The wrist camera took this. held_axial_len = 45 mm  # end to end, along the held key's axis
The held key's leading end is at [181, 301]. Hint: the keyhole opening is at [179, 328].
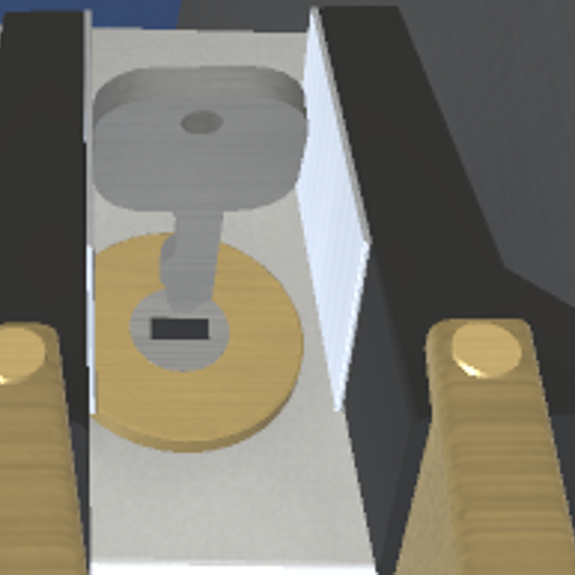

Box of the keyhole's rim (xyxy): [149, 317, 209, 340]
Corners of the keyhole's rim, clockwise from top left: [149, 317], [207, 318], [209, 340], [151, 339]
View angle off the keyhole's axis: 35°
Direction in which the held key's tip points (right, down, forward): [0.02, 0.56, 0.83]
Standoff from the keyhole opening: 10.7 mm
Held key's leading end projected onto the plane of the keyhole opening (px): [172, 351]
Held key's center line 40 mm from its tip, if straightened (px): [222, 64]
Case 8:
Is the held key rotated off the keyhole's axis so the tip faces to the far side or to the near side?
Far side
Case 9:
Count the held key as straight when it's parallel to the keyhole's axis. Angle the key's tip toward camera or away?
toward
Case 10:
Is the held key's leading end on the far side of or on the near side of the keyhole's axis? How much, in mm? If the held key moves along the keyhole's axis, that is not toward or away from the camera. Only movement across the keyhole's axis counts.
Near side, 3.5 mm
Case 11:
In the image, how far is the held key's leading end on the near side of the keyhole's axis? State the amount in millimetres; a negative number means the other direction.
3.5
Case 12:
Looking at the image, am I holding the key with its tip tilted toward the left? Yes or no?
No
